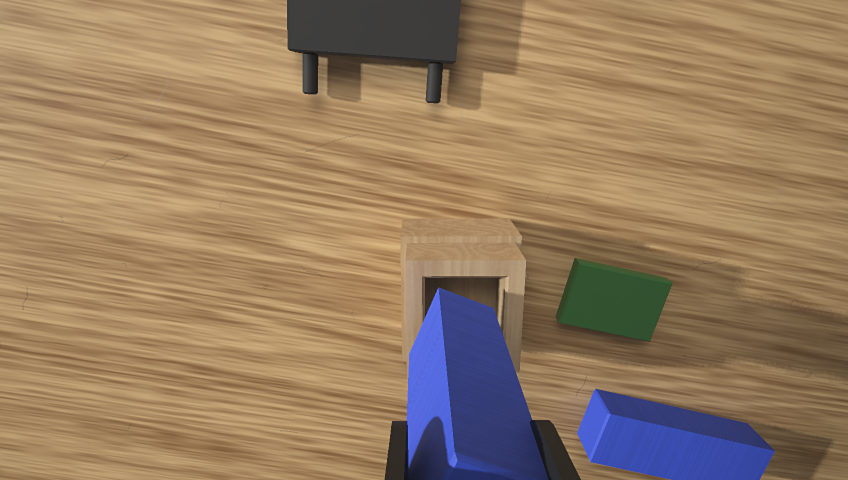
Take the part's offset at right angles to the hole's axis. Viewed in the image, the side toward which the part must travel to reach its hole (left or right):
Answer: Right
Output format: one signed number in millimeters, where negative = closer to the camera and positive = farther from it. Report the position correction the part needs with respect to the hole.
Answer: 1.3
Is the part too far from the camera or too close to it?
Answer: Too close to the camera, by 1.3 mm.
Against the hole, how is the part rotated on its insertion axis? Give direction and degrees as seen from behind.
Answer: Clockwise 22°
